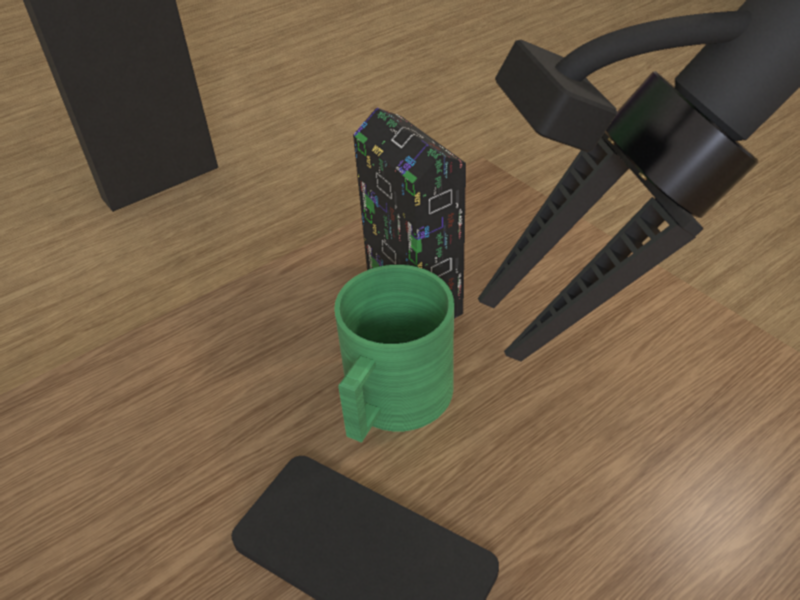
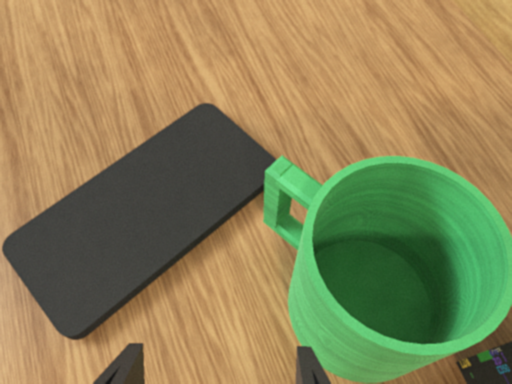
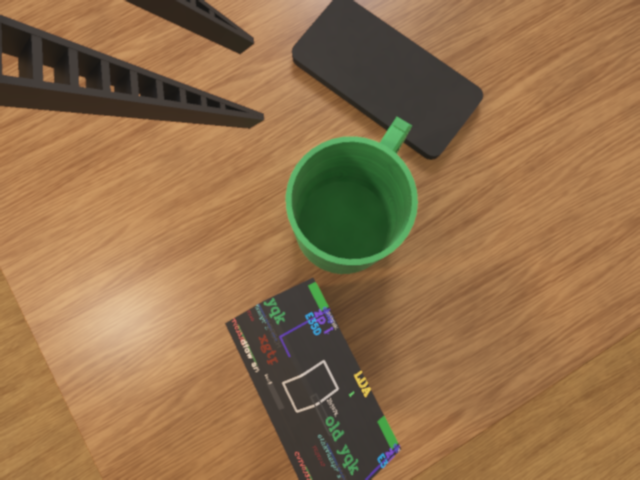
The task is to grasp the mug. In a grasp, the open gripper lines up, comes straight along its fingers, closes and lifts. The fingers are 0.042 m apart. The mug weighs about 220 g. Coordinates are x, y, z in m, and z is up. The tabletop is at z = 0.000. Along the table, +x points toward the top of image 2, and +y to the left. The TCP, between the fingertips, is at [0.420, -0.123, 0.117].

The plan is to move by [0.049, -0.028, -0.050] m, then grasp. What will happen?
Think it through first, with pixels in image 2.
Open fingertips: [248, 259] and [347, 261]
Their height above the table: 0.067 m
Way in: clear.
The fingers overlap it by 0.033 m from their tips.
Width at the pads: 0.009 m
Once gripped, the pads press on it about 10° from head-on.
Weight: about 220 g
Center of mass: [366, 276]
The pads can hold that.
Answer: It's held firmly, and lifts cleanly.

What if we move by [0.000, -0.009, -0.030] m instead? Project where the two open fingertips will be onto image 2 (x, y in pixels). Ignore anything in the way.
[190, 377] and [315, 379]

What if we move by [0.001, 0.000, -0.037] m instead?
[167, 375] and [287, 377]

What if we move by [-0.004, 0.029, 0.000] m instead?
[34, 379] and [188, 382]

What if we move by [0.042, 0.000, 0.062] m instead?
[102, 95] and [311, 98]

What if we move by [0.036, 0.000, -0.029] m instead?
[172, 274] and [285, 276]

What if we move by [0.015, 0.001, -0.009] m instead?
[153, 318] and [289, 320]
